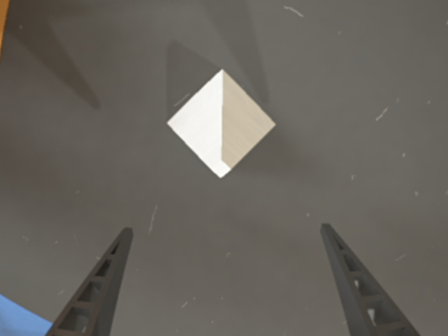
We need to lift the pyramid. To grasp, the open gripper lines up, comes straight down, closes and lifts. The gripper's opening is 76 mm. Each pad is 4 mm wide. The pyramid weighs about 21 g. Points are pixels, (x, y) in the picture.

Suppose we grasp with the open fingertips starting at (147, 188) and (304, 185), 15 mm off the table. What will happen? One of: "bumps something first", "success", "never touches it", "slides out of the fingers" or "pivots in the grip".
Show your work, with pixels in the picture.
Way in: clear.
Between the pads: nothing. They close 6 mm to the side of it.
Answer: never touches it
